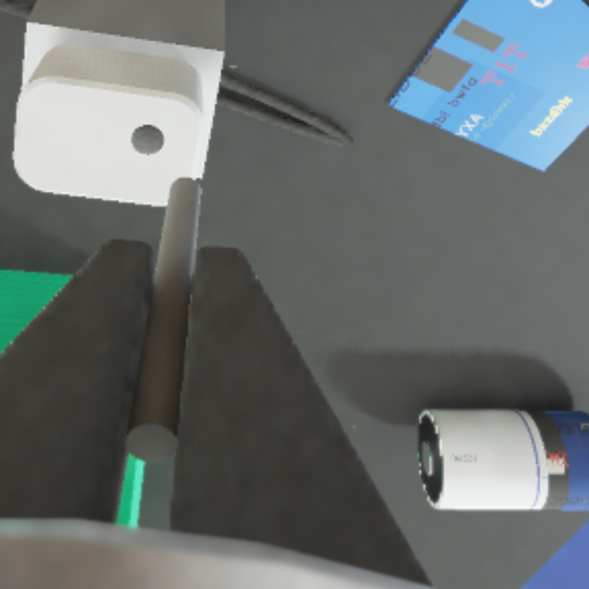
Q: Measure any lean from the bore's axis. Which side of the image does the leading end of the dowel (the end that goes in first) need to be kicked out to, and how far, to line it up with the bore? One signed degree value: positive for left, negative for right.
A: 3°

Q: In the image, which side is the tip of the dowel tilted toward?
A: Right

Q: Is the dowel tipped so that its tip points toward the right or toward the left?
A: Its tip points toward the right.

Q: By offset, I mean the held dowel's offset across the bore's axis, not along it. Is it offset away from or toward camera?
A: Away

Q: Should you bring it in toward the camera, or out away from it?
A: In toward the camera

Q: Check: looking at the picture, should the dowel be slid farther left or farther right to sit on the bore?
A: Farther left
